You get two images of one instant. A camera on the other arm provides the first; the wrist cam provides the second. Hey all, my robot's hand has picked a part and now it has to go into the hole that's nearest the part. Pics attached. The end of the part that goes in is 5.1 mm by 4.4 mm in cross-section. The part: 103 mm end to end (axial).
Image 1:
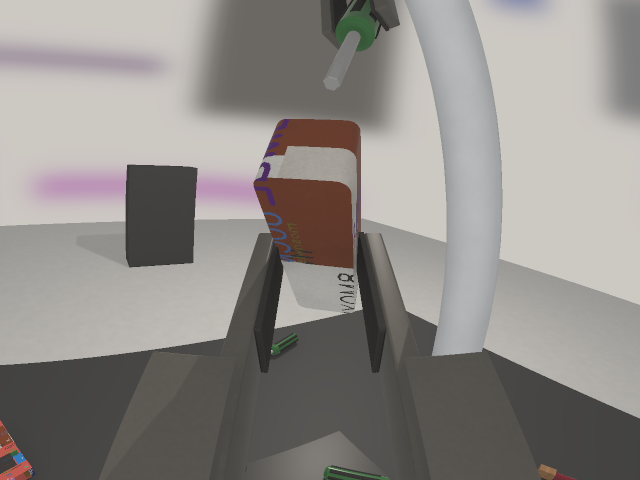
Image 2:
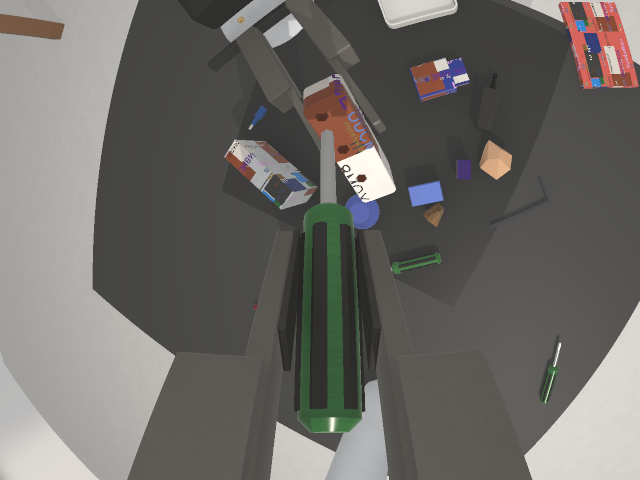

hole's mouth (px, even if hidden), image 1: (334, 141)
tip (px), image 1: (331, 84)
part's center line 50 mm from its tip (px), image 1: (358, 27)
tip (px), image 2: (327, 133)
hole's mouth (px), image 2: (321, 116)
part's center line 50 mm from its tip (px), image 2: (328, 242)
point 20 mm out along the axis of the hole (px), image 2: (323, 142)
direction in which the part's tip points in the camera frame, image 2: [0.01, -0.83, 0.56]
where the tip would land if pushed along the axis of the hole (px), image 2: (325, 106)
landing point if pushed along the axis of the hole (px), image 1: (318, 129)
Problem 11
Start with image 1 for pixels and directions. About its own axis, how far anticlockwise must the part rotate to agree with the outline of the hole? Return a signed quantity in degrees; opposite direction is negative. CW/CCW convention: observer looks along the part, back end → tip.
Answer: 15
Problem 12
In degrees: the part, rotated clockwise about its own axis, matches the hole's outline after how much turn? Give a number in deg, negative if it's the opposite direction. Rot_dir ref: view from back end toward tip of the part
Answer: -15
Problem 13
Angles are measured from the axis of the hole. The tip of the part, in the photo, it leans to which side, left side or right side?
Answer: left
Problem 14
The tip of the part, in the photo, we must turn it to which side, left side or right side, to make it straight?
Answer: right
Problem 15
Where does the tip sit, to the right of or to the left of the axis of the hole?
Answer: left
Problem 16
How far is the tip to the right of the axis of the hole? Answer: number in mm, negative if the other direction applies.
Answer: -4
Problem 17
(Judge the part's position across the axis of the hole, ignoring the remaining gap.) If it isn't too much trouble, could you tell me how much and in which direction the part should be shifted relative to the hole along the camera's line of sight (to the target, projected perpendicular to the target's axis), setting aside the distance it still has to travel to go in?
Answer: 3 mm away from the camera
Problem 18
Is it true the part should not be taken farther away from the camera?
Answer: No
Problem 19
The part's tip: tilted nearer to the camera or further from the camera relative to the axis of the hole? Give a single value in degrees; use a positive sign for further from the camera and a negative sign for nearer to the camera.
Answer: -1
